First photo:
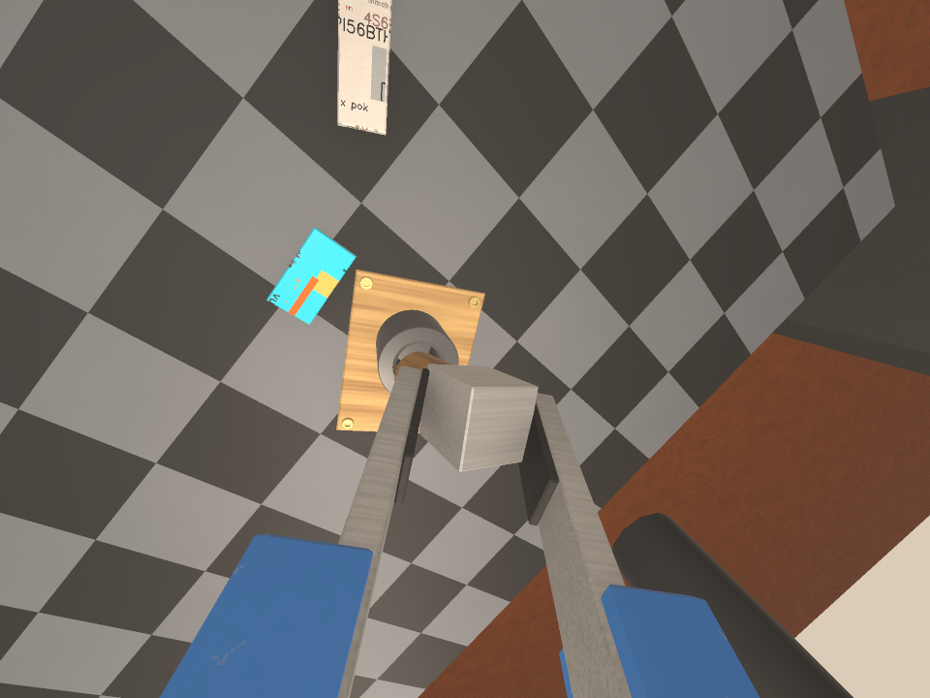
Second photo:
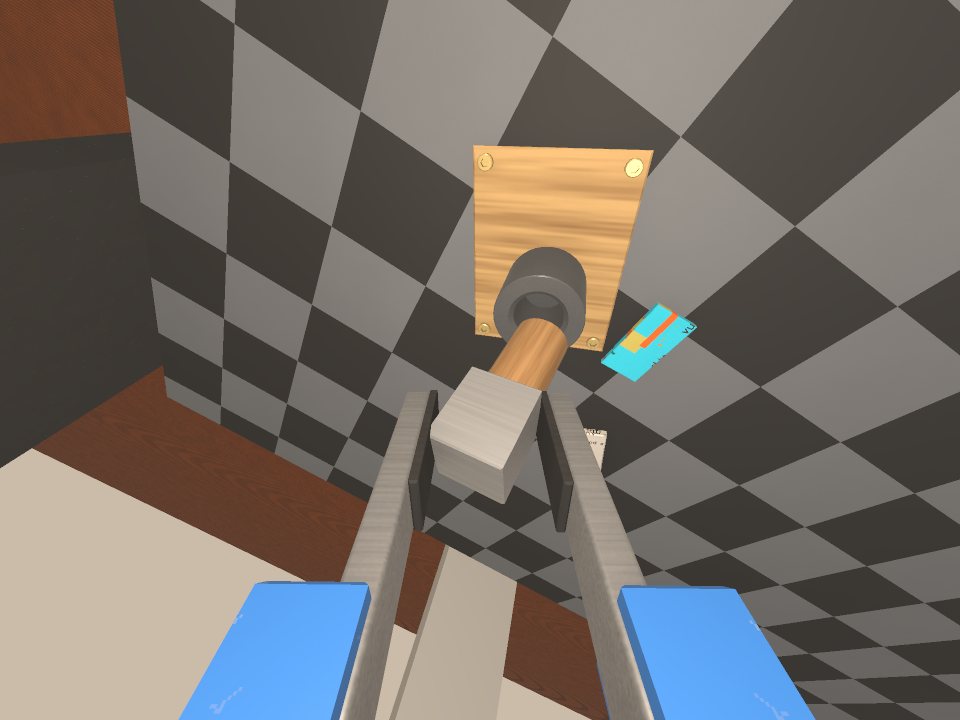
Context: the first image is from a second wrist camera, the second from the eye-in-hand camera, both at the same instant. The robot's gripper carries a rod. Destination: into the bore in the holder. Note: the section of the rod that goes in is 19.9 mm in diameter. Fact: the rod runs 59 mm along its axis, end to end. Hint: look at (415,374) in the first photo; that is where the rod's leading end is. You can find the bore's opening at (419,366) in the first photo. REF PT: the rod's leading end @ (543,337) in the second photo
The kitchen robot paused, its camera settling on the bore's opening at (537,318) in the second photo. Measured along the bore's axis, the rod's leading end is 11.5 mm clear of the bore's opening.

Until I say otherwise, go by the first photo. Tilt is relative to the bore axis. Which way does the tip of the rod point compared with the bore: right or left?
Left
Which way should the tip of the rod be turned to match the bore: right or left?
Right
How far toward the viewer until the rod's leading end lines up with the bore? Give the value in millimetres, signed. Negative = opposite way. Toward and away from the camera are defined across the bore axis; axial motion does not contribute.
-2.2
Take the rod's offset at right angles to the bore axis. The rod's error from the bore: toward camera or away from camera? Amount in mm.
Toward camera, 2.2 mm.
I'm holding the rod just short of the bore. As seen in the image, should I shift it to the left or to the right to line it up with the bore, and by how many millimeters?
To the right, 2.7 mm
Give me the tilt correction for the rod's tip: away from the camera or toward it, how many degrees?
Toward the camera, 3°
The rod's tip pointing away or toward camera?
away
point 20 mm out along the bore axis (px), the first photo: (426,385)
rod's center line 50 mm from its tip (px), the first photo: (482,416)
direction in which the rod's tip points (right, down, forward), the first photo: [-0.51, -0.18, 0.84]
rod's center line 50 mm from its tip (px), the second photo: (481,444)
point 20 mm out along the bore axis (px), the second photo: (531,346)
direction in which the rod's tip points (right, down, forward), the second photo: [0.47, -0.67, 0.58]
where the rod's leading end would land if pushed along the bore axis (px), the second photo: (546,321)
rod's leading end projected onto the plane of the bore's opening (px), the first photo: (412,363)
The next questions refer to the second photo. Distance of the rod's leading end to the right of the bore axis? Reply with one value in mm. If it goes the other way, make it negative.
+3.4
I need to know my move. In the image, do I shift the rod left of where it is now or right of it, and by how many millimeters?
Left of it, 3.4 mm
